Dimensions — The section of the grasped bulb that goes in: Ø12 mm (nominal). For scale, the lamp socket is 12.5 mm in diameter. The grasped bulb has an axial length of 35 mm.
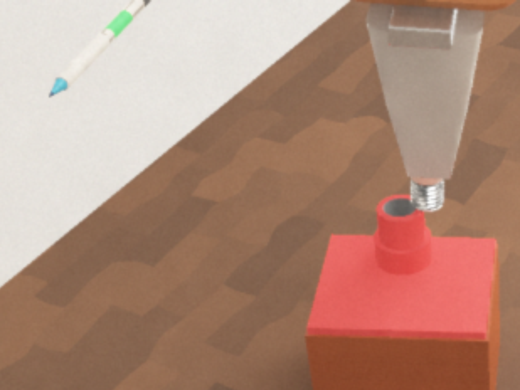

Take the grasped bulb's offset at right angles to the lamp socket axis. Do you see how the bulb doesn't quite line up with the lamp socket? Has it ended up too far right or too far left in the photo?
It's ended up too far right.
